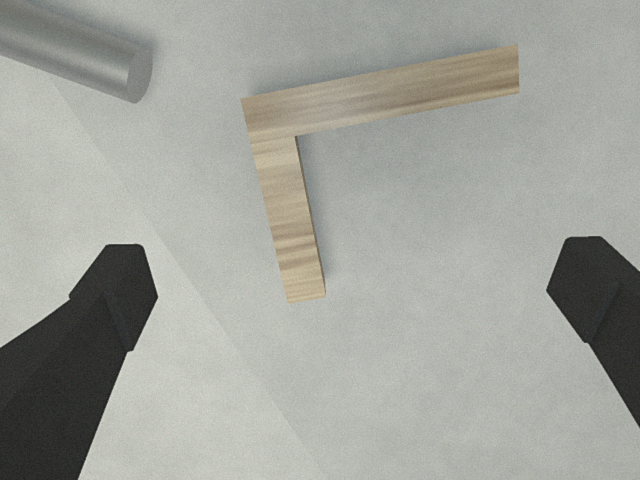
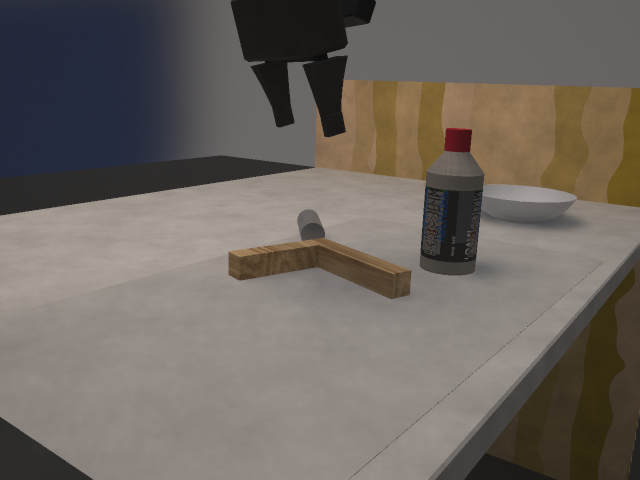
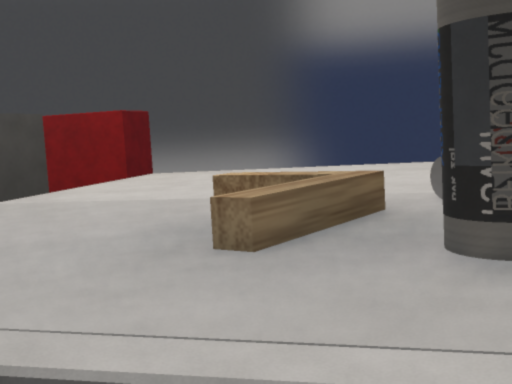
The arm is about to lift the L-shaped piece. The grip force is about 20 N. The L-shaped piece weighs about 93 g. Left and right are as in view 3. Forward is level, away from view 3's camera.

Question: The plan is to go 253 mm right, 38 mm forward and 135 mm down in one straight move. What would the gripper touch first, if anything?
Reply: Nothing
